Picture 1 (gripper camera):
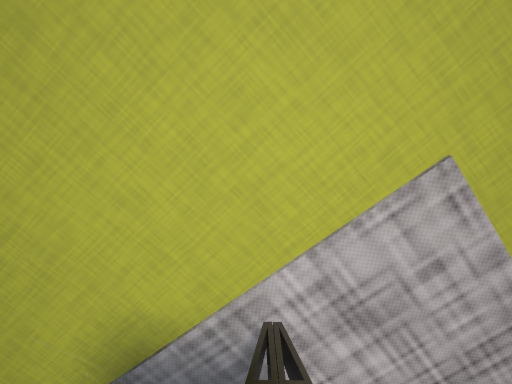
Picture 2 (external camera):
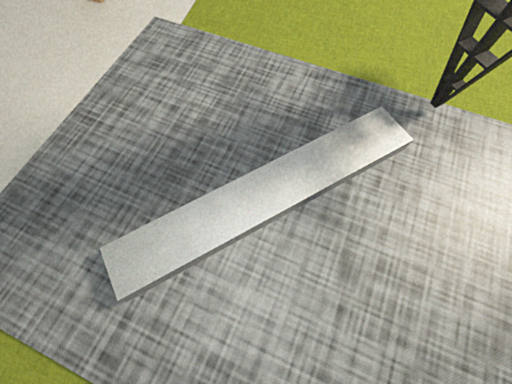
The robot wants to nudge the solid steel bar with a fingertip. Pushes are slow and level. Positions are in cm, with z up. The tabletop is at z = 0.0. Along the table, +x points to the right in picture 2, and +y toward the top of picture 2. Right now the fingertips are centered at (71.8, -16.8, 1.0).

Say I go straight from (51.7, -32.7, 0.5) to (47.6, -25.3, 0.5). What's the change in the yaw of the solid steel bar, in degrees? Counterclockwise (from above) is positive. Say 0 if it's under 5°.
-27
